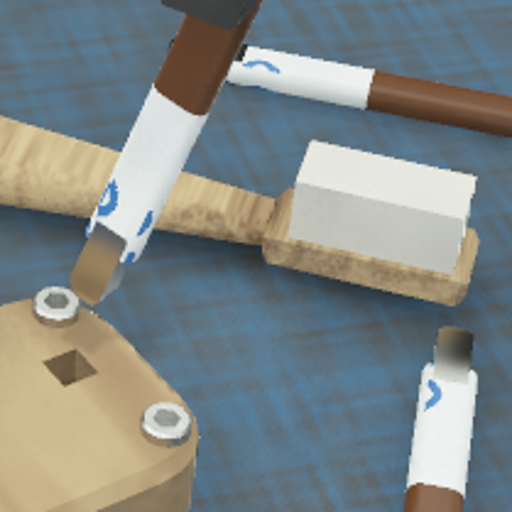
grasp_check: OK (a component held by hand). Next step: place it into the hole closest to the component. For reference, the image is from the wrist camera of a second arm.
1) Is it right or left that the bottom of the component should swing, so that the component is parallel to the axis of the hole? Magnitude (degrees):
Right, 16°
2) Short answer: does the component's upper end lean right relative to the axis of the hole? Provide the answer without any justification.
Yes
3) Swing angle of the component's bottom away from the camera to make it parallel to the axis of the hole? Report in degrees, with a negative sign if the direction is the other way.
+2
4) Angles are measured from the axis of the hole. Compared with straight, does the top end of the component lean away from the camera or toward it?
away
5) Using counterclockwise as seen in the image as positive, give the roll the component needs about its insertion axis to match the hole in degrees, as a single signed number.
-24
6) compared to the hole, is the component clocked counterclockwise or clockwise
counterclockwise
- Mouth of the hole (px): [70, 367]
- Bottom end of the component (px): [87, 295]
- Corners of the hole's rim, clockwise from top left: [41, 361], [76, 348], [98, 372], [64, 386]
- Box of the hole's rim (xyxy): [41, 348, 98, 386]
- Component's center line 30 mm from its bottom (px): [186, 87]
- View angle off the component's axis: 53°
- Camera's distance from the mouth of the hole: 27.6 cm
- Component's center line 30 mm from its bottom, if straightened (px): [106, 78]
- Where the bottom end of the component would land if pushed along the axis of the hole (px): [81, 365]
